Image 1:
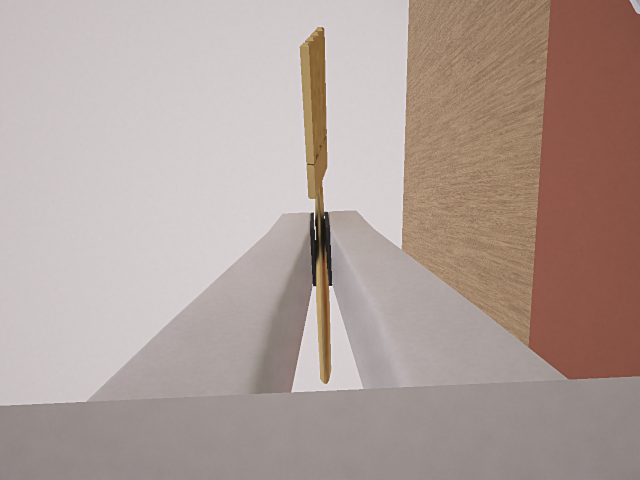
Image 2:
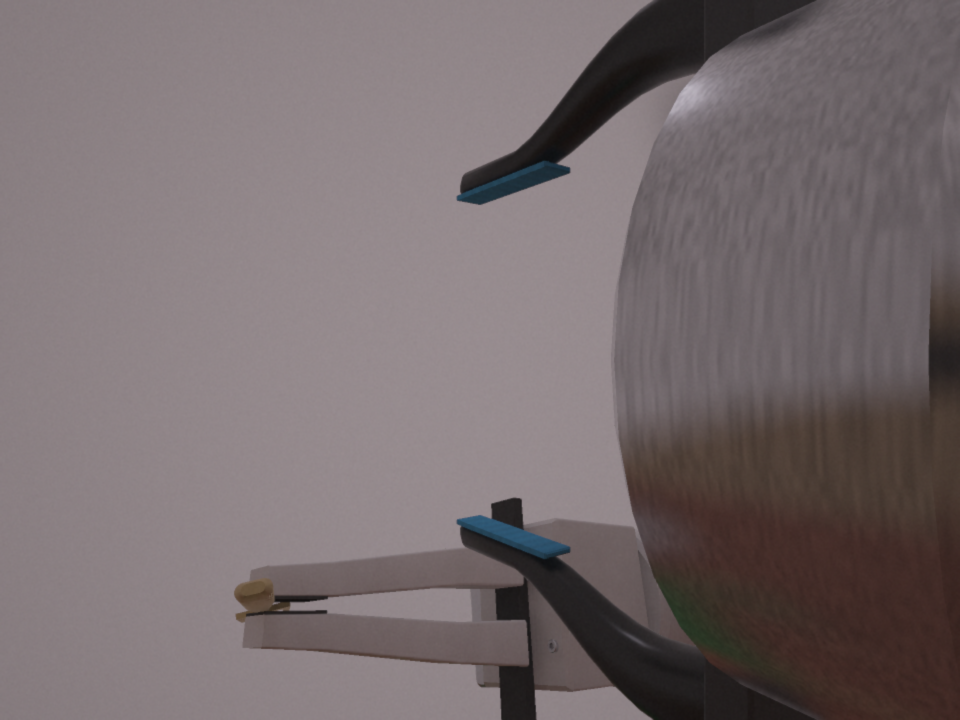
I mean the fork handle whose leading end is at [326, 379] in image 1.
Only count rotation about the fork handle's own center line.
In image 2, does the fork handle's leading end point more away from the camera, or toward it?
toward
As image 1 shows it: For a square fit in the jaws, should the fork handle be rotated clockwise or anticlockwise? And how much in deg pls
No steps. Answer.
anticlockwise, 12.3°
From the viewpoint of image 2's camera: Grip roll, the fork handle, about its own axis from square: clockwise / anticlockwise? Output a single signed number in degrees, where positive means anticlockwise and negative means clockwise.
12.3
